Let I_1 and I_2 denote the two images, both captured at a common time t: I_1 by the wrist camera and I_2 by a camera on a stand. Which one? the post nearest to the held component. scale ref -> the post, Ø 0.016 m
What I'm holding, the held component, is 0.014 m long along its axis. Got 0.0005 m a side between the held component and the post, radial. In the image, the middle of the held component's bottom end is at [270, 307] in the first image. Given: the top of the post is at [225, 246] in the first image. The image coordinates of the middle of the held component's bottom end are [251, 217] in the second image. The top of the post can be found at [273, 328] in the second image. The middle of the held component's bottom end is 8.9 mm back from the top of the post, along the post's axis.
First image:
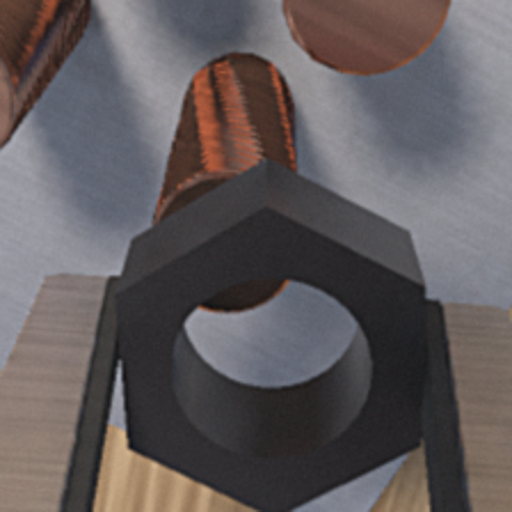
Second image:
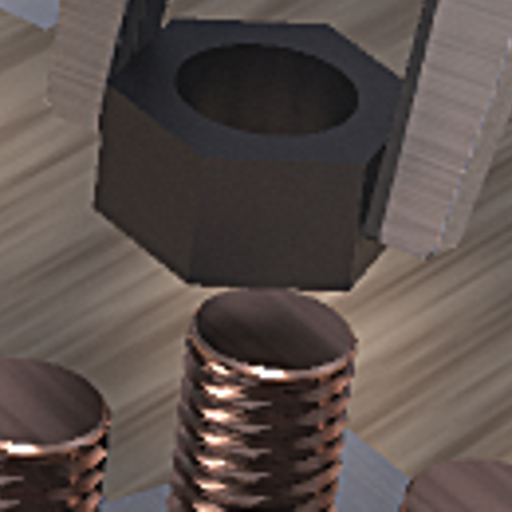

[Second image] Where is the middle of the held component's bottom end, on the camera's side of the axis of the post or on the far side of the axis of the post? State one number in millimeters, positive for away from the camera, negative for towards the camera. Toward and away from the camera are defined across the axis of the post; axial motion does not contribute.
4.3

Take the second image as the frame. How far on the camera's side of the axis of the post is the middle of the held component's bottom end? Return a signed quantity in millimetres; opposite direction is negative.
-4.3

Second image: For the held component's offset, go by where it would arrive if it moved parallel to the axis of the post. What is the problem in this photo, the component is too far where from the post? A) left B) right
A

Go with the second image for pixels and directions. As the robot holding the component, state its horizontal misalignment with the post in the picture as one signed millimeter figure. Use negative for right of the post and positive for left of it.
+3.2 mm
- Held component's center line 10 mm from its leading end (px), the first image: [270, 353]
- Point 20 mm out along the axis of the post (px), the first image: [217, 328]
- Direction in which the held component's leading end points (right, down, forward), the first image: [0.10, -0.40, 0.91]
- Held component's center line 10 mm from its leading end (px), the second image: [262, 123]
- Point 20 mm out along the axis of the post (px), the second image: [296, 140]
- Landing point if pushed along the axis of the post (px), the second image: [241, 299]
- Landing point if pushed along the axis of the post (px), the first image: [270, 272]
